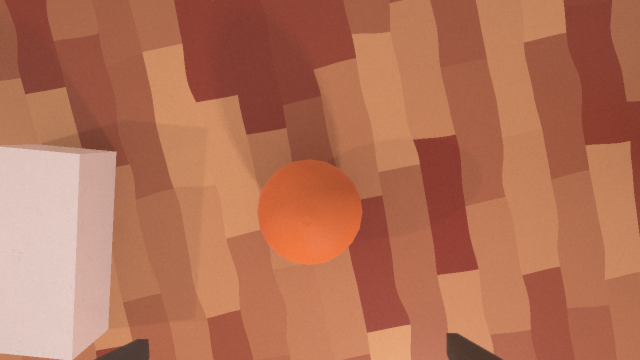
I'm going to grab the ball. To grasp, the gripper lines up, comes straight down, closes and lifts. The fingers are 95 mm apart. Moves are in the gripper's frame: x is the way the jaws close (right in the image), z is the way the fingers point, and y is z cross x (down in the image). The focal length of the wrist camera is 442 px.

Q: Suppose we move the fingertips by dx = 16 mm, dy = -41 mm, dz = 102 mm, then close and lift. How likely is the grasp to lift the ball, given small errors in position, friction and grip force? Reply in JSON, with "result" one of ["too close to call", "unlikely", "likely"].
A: {"result": "unlikely"}

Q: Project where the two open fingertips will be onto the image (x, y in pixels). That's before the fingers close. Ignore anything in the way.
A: [251, 185] and [427, 179]

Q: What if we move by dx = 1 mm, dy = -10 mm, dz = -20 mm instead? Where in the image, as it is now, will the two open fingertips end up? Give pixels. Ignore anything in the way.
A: [120, 348] and [469, 341]

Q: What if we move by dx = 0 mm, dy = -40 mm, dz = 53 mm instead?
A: [193, 200] and [413, 194]

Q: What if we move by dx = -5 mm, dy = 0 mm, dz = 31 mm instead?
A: [170, 310] and [413, 305]

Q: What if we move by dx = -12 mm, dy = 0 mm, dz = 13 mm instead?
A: [130, 331] and [401, 325]

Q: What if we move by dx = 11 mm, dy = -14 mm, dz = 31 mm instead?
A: [206, 274] and [452, 269]
